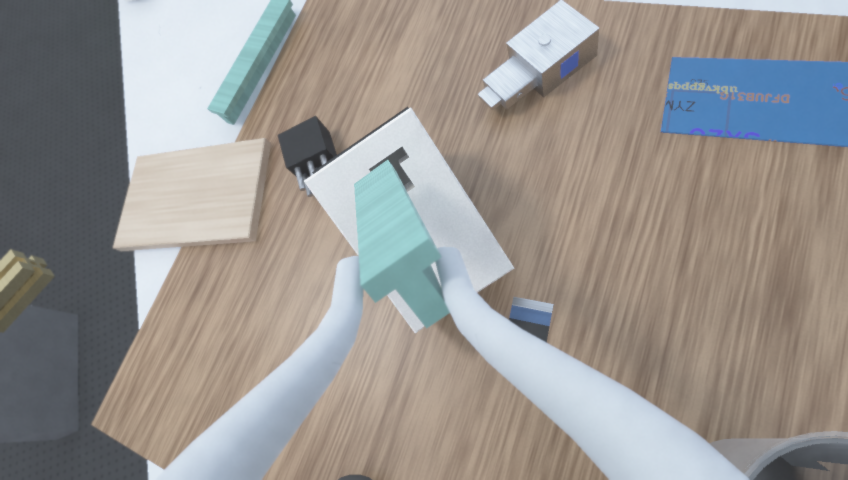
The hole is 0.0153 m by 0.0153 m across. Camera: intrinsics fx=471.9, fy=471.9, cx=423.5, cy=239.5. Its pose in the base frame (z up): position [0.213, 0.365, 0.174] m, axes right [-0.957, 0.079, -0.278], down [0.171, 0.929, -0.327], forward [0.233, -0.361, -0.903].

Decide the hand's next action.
Swing the held part's rear end 4.3° left and 6.4° up in the image, pivoting on its tip. Shift the held part 5.2 mm right and 4.2 mm up in the image. Then push it straight in.
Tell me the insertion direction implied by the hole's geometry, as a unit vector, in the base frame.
[0.26, -0.55, -0.79]
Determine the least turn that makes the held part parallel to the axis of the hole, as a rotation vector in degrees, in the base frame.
[7, 3, 0]
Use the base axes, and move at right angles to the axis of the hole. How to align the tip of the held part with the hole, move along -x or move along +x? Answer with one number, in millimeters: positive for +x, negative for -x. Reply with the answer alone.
-5.8
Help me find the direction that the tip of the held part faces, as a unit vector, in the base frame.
[0.31, -0.64, -0.70]
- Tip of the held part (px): (383, 188)
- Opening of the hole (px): (396, 174)
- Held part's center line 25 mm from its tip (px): (388, 205)
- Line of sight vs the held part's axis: 13.0°
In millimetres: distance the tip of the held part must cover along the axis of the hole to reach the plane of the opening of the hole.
Hard to tell when looking along the axis: roughly 5 to 24 mm. A look from the side would settle it.
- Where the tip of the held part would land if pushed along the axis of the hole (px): (383, 185)
